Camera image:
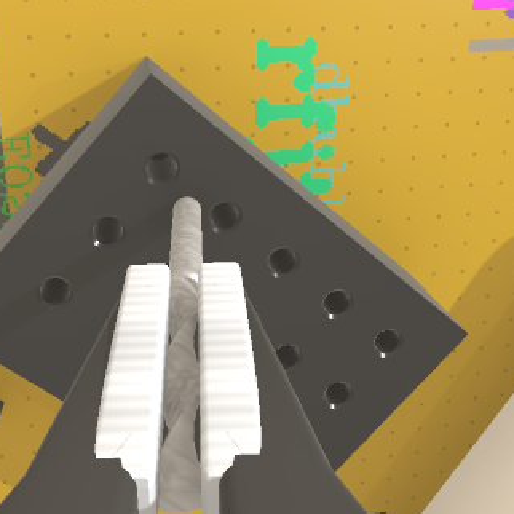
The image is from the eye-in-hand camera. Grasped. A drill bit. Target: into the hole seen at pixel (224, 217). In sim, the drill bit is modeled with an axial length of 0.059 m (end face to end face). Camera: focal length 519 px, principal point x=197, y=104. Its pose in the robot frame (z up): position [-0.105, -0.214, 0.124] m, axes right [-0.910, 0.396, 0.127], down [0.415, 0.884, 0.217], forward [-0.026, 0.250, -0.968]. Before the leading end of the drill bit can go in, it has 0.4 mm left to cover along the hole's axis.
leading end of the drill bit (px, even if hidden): x=187, y=208
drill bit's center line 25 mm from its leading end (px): x=185, y=283
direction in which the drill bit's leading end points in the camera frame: [-0.01, -0.28, 0.96]
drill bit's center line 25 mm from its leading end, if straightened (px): x=204, y=274
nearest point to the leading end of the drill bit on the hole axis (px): x=225, y=218
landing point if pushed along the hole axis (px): x=186, y=207
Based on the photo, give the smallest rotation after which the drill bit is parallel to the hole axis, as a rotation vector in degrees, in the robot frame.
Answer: [1, -8, 0]
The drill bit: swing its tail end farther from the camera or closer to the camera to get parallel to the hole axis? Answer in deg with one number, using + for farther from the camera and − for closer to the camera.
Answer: -1.4
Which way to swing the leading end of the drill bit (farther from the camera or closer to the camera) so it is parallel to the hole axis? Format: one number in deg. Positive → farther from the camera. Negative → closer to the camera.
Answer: 1.4
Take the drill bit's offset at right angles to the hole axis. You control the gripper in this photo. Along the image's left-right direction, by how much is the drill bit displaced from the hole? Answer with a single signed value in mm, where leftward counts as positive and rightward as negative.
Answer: +6.7 mm
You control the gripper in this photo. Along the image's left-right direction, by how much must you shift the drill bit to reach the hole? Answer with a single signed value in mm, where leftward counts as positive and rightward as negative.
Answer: -6.7 mm
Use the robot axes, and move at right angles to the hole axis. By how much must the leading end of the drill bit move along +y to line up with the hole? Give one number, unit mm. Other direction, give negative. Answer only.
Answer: 5.6
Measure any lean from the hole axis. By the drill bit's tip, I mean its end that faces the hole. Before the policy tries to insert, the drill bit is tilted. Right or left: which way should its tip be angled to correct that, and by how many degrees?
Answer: Left, 7.5 degrees
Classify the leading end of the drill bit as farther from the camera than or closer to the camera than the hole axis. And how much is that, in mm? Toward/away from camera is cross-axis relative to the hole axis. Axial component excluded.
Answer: 5.0 mm closer
